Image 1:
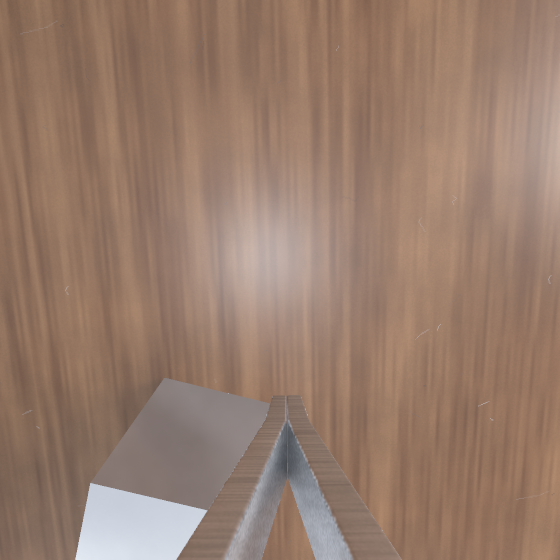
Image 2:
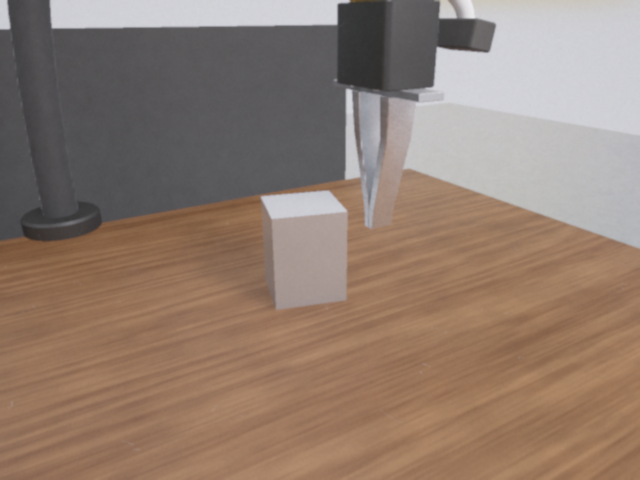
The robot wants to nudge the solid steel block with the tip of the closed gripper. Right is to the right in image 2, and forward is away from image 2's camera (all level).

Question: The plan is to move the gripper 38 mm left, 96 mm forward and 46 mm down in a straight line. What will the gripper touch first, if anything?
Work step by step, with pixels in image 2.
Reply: Path of the gripper's tip: (378, 224) to (332, 232)
Height above the table: 71 mm to 25 mm
Nothing is in the way.
Answer: Nothing
